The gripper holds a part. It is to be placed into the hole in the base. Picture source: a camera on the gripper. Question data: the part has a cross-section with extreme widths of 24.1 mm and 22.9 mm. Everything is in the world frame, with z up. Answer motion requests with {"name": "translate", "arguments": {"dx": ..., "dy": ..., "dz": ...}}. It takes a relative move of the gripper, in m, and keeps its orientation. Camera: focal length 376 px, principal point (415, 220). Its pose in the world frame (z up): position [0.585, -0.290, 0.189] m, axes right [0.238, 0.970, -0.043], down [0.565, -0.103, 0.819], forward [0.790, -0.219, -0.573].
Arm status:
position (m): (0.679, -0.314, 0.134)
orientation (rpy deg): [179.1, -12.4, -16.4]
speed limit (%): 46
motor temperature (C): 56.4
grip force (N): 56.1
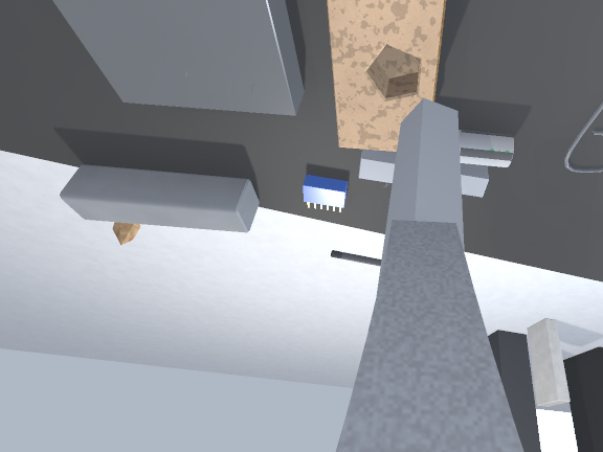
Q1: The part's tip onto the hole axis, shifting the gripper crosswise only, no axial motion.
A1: {"name": "translate", "arguments": {"dx": -0.014, "dy": -0.014, "dz": -0.002}}
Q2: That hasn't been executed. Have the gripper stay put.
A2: {"name": "translate", "arguments": {"dx": 0.000, "dy": 0.000, "dz": 0.000}}
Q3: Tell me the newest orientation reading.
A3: [179.1, -12.4, -16.4]
